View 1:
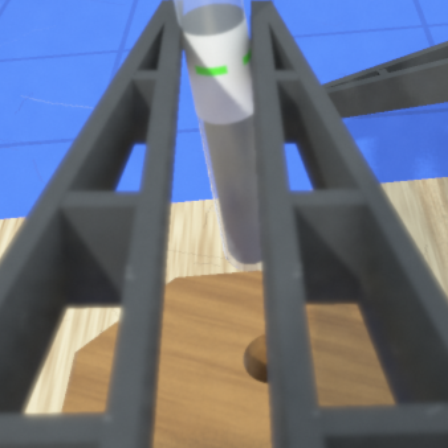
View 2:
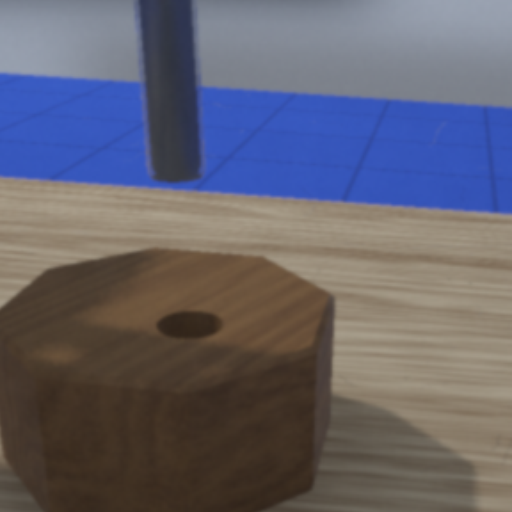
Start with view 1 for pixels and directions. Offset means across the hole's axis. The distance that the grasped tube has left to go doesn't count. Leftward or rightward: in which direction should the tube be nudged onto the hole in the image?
Rightward
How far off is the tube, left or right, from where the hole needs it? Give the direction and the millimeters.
1.6 mm left
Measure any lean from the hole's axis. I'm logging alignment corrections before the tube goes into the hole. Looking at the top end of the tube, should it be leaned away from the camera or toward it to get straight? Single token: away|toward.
away
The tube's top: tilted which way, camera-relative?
Toward the camera.
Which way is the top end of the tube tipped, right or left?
It's tipped left.
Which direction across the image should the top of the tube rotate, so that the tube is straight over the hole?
Right
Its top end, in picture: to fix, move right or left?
right
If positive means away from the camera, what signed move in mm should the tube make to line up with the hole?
+1.6 mm
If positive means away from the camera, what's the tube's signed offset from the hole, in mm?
-1.6 mm
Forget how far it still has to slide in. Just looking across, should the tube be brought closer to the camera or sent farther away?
farther away
